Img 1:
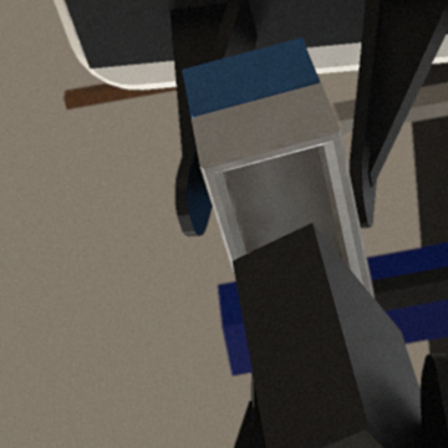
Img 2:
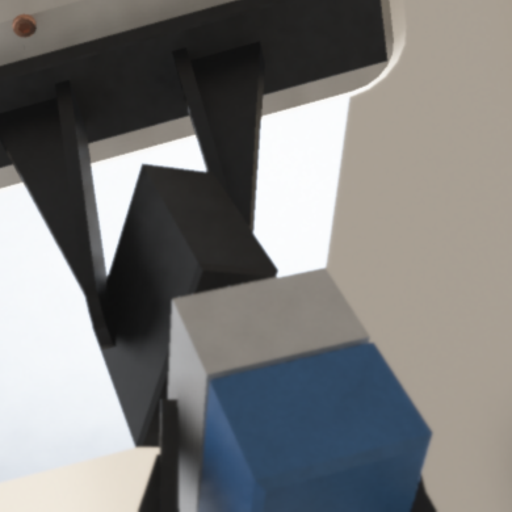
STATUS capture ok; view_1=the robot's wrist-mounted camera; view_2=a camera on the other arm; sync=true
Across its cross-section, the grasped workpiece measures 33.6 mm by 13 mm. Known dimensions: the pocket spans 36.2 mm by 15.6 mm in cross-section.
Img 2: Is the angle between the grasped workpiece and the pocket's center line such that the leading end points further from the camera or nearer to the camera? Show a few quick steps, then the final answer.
Leading end at (206, 364)
30 mm back along its center line: (152, 254)
If it were straight, that would be at (147, 235)
The difference has a component of 17.7 px further from the camera
At about 4.1 px/mm, that's 17.7 / 4.1 = 4.3 mm
Its rear end leans asin(4.3 / 30) = 8° that way, so its leading end points nearer to the camera
=> Nearer
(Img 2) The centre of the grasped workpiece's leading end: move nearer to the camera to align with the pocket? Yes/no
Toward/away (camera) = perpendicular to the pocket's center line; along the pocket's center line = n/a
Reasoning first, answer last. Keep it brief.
Img 2: leading end at (206, 364), pocket at (237, 388)
Img 1: leading end at (321, 295), pocket at (297, 251)
Let g be the gap along the axis, d the offset away from img 2's camera, and s the offset to the right in img 2
s ≈ -2.5 mm
In img 2 it looks 5.1 mm out along the axis: 0.81 g - 0.58 d - 0.01 s = 5.1
In img 1 it looks 7.4 mm out along the axis: 0.69 g + 0.67 d - 0.27 s = 7.4
Solving: g = 7.7 mm, d = 2.1 mm
=> Yes
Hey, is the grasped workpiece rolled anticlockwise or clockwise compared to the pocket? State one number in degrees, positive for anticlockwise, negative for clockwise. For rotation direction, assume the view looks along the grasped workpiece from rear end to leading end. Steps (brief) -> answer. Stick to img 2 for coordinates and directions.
Across its leading end, its midline runs from (171, 362) to (241, 365)
Matched to the pocket, that would run from (169, 371) to (243, 356)
So it's rolled about 17° anticlockwise
=> 17
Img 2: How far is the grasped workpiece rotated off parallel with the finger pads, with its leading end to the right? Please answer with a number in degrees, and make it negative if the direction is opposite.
10
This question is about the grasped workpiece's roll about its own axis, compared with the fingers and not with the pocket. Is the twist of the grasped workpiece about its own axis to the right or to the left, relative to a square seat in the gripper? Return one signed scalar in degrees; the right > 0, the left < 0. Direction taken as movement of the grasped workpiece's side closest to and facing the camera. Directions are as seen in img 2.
31
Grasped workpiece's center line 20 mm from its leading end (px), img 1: (352, 413)
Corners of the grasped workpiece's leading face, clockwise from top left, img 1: (237, 257), (309, 223), (394, 328), (331, 356)
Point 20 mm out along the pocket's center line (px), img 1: (325, 347)
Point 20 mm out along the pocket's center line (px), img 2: (191, 292)
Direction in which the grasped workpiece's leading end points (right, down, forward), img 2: [0.28, 0.44, -0.86]
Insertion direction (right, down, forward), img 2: [0.30, 0.55, -0.78]
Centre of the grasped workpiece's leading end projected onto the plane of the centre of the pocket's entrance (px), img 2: (225, 403)
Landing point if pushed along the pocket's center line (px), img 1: (310, 260)
